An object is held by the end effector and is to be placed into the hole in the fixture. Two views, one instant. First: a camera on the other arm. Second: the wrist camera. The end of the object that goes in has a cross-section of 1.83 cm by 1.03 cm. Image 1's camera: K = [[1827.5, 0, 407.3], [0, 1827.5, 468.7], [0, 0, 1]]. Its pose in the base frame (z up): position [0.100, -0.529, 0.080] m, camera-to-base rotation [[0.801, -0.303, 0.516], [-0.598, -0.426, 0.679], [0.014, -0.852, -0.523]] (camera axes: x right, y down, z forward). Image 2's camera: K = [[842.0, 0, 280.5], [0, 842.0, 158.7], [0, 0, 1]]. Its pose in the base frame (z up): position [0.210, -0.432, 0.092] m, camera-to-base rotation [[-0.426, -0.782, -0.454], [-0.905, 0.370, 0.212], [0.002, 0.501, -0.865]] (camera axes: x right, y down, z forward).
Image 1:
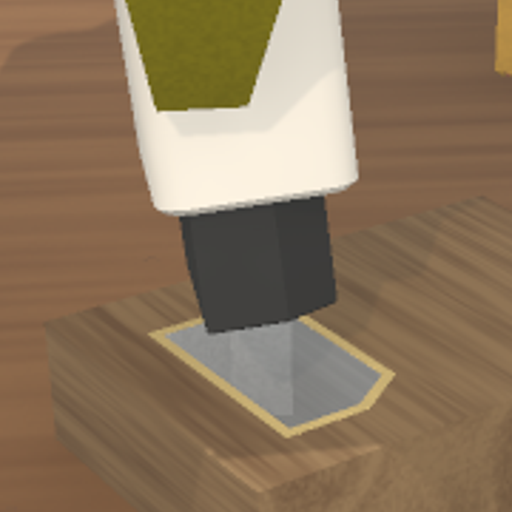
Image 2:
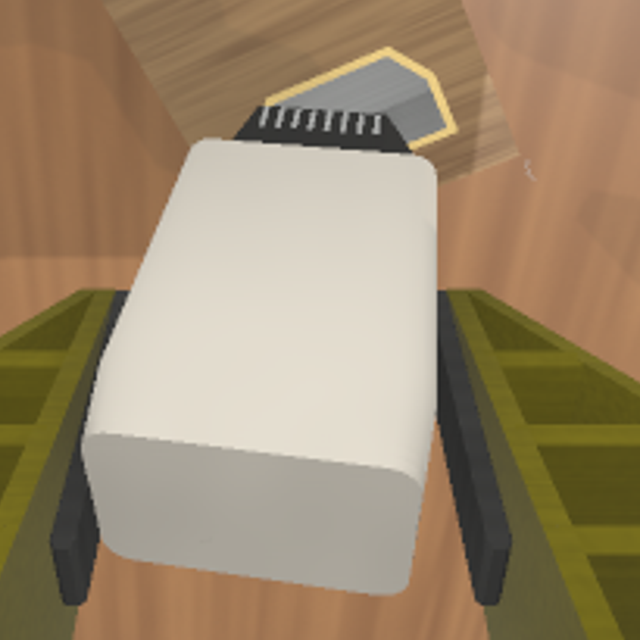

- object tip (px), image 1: [261, 289]
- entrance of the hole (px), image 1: [280, 361]
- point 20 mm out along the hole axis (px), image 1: [274, 121]
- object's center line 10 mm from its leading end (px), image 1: [243, 166]
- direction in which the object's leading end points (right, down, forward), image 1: [0.10, 0.91, 0.40]
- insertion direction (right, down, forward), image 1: [-0.01, 0.85, 0.52]
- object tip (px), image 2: [321, 151]
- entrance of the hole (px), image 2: [348, 120]
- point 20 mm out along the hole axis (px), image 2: [365, 227]
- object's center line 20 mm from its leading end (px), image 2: [295, 285]
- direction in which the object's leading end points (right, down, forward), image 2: [0.15, -0.57, 0.81]
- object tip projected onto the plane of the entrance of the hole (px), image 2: [319, 128]
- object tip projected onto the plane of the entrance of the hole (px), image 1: [263, 344]
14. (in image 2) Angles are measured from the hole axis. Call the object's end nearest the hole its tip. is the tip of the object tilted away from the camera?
no
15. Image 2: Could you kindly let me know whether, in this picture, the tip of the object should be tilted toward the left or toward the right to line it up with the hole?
The tip should be tilted toward the left.
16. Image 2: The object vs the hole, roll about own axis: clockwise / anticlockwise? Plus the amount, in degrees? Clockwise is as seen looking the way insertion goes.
25° clockwise
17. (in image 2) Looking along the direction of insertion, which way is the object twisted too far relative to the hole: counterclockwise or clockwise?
clockwise
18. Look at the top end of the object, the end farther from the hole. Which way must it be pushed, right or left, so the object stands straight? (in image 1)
Right
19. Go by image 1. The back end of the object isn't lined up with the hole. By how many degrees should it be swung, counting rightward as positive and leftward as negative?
+6°
